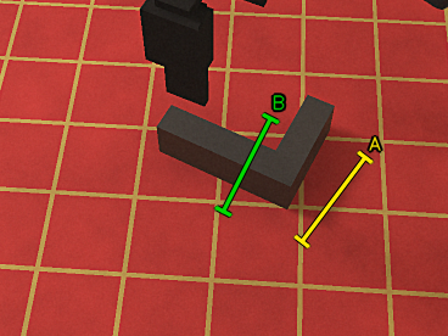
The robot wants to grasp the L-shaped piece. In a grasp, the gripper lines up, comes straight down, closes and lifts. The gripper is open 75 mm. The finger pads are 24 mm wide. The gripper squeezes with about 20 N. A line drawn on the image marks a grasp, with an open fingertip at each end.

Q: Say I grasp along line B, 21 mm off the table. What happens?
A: It's held firmly, and lifts cleanly.
